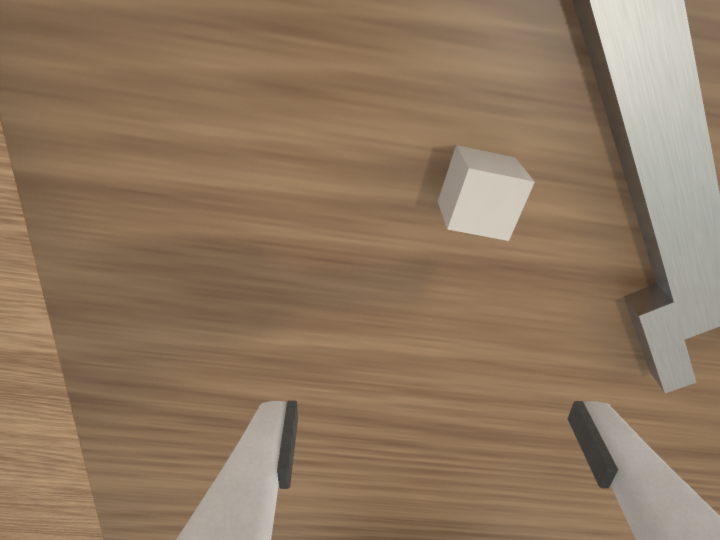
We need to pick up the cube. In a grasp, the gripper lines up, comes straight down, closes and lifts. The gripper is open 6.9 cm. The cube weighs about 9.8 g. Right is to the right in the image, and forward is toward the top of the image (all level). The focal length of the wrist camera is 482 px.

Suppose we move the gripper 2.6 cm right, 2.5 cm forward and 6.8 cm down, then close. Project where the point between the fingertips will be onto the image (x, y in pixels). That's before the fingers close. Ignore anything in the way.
(488, 201)

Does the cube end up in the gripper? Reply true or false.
true

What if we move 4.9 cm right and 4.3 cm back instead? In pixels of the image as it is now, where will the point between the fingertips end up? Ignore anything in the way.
(585, 503)
